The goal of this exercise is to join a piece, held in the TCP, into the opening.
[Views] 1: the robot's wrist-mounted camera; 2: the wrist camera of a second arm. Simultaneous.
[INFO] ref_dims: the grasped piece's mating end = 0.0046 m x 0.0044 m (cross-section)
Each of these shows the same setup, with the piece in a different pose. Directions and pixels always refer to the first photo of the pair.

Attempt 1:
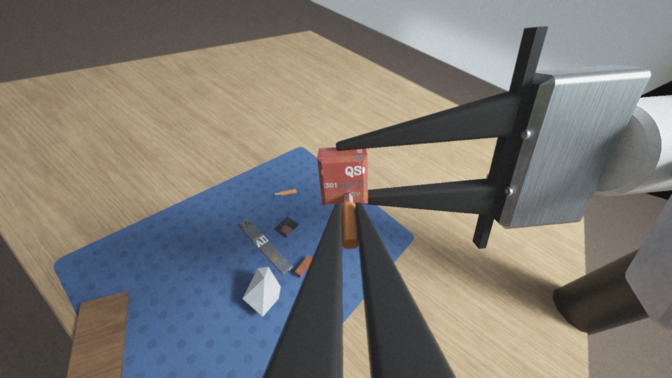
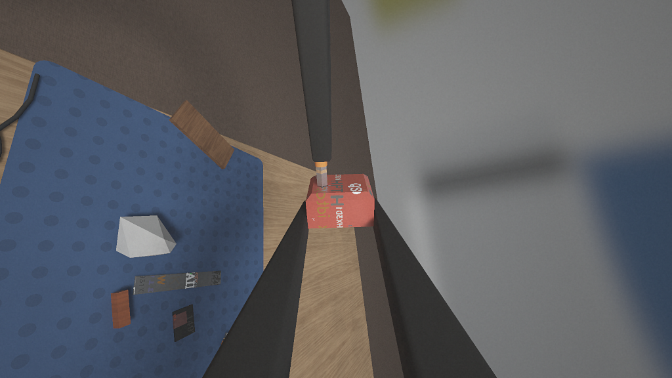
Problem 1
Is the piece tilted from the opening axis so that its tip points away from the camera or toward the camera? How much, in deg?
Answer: 0°

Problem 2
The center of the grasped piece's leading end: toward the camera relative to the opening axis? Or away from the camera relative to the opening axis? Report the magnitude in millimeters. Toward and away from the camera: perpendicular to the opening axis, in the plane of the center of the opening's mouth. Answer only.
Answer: 0.0 mm

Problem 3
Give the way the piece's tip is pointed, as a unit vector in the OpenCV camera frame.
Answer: [0.01, -0.49, 0.87]

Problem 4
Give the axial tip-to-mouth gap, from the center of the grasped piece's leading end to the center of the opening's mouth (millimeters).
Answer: 0.1

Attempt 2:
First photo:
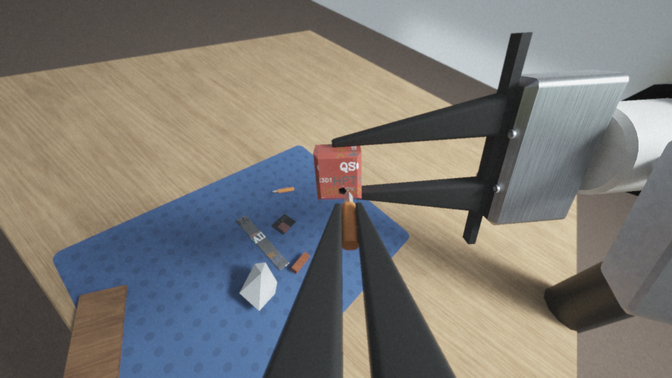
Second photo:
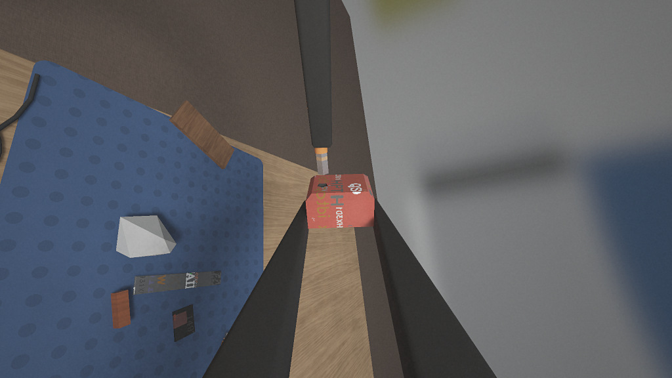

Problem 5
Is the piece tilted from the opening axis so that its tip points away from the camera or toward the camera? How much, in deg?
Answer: 2° toward

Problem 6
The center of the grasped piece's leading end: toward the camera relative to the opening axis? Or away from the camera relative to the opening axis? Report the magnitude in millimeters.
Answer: 1.0 mm toward

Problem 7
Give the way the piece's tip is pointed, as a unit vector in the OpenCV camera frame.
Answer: [0.01, -0.51, 0.86]

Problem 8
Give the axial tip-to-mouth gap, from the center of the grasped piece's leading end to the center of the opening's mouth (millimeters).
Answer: 7.0

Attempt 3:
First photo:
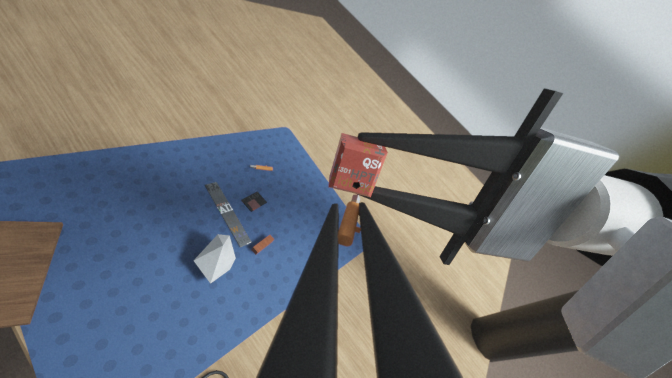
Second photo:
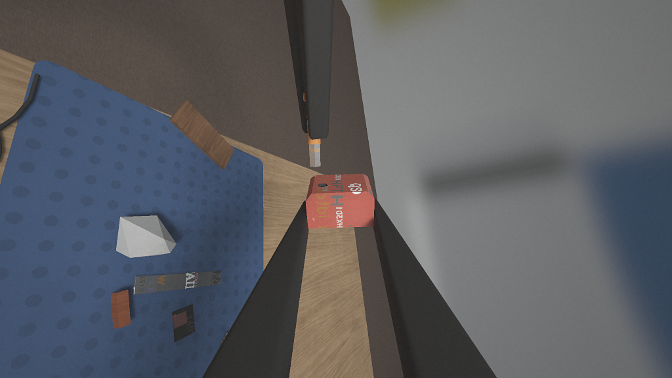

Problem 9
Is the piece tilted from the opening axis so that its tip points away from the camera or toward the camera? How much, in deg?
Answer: 5° away

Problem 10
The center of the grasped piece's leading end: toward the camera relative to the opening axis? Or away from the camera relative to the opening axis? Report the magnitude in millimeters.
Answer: 2.4 mm away

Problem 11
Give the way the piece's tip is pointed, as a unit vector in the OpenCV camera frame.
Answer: [0.19, -0.43, 0.88]

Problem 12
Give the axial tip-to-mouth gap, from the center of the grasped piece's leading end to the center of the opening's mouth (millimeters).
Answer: 9.3

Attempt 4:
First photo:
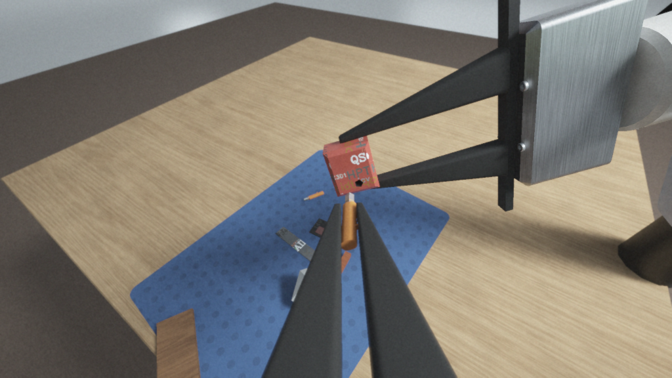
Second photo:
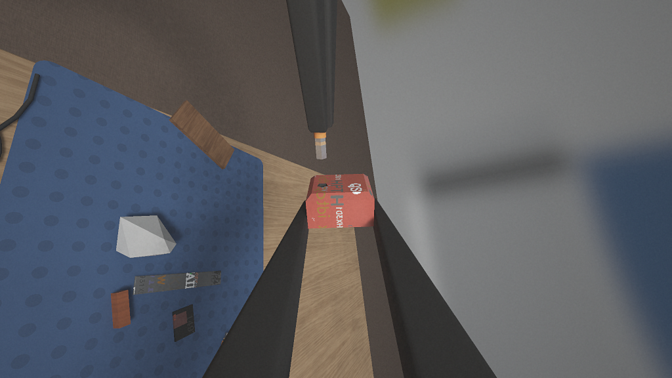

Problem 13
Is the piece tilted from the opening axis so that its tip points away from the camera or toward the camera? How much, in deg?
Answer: 1° toward

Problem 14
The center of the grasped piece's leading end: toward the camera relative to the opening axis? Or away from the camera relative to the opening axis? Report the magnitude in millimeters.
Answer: 1.2 mm away

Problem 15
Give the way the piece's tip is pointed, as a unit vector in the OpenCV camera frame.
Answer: [0.06, -0.51, 0.86]

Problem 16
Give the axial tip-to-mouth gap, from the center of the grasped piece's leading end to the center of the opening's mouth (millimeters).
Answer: 11.1

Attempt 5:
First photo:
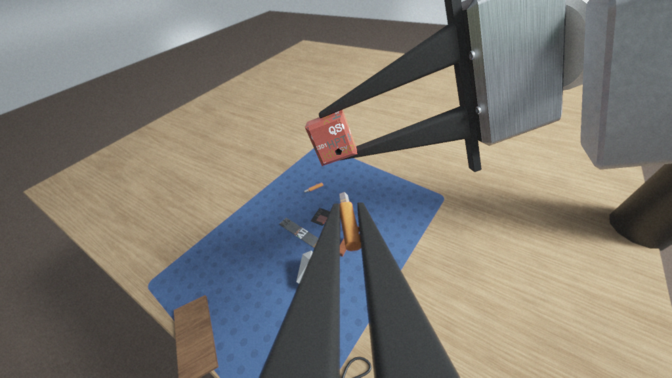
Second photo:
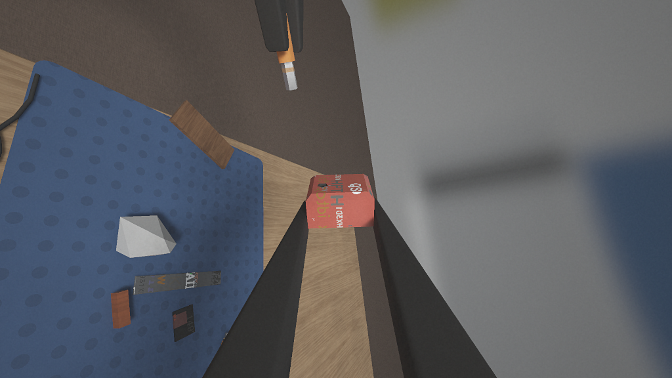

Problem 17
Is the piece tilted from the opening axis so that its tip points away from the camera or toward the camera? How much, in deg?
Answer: 3° toward

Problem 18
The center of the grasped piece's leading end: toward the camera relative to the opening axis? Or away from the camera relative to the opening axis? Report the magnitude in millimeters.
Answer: 9.0 mm away

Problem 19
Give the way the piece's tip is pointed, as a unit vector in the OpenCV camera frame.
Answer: [-0.09, -0.53, 0.85]

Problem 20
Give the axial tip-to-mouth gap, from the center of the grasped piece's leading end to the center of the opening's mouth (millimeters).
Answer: 41.3
